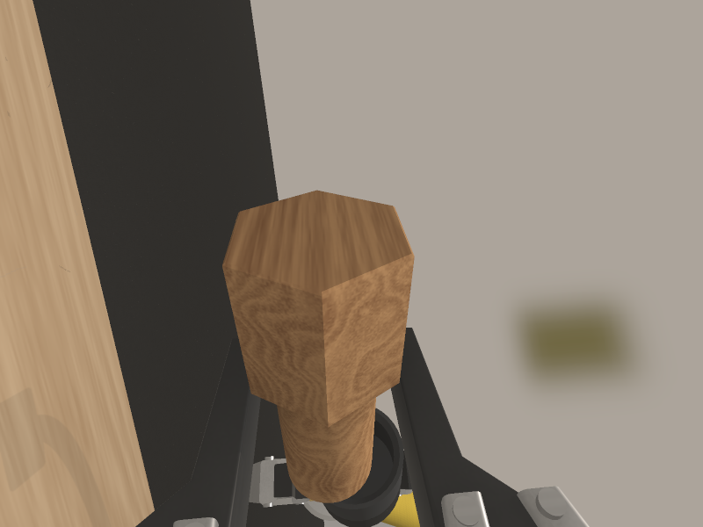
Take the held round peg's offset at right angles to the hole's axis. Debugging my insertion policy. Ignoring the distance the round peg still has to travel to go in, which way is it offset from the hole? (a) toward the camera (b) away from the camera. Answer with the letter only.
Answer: a

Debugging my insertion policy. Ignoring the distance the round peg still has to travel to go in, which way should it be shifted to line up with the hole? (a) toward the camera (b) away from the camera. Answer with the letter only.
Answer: b

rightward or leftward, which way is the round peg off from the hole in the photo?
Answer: leftward

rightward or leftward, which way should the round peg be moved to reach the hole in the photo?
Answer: rightward

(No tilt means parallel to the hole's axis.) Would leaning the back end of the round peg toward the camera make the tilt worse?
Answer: No

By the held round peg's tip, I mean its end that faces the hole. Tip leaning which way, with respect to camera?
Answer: Toward the camera.

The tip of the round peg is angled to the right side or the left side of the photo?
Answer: It is angled to the left side.

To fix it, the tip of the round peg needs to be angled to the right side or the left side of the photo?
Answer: It needs to be angled to the right side.
